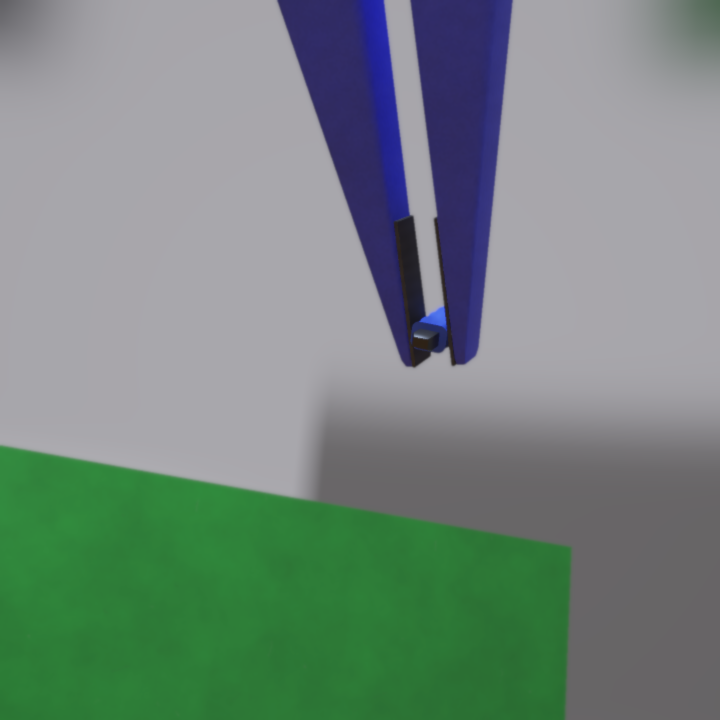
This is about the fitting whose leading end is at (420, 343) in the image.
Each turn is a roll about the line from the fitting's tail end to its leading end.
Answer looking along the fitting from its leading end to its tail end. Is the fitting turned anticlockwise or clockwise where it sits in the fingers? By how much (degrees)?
Clockwise, 14°
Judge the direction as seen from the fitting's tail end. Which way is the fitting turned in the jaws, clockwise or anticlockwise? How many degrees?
Anticlockwise, 14°
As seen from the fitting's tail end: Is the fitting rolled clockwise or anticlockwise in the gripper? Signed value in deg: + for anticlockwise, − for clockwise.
+14
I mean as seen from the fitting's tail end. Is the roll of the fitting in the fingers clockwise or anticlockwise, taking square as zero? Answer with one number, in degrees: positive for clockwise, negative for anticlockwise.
-14
